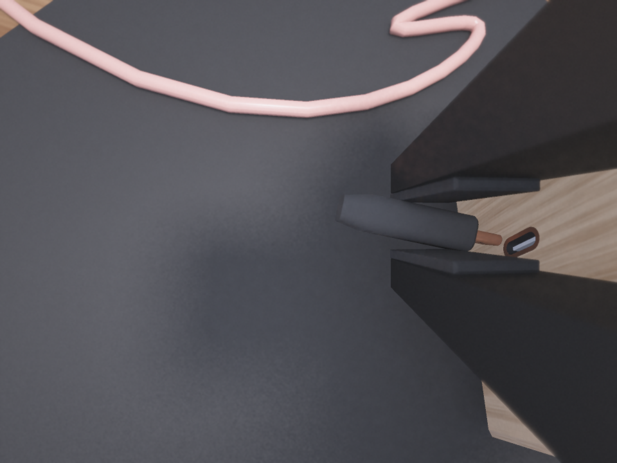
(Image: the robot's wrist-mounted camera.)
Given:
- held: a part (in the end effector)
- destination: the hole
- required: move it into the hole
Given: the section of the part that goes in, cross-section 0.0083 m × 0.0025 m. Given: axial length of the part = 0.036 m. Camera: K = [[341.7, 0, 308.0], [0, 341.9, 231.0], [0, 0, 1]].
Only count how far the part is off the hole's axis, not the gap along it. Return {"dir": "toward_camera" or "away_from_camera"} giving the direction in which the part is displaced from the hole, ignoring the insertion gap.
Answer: {"dir": "away_from_camera"}

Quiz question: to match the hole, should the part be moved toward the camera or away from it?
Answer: Toward it

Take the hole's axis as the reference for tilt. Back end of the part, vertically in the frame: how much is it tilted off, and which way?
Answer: 7°, up

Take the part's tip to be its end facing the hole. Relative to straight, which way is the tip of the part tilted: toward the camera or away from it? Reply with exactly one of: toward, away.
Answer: toward

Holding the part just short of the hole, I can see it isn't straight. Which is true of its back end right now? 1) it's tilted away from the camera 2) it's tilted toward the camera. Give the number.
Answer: 1

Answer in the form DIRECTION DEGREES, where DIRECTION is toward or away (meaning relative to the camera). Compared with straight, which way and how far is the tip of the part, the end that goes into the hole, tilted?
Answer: toward 3

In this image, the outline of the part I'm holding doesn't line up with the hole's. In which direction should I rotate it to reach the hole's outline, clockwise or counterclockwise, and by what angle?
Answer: Counterclockwise, 22°.

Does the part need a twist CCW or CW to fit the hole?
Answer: It needs a 22° twist CCW.
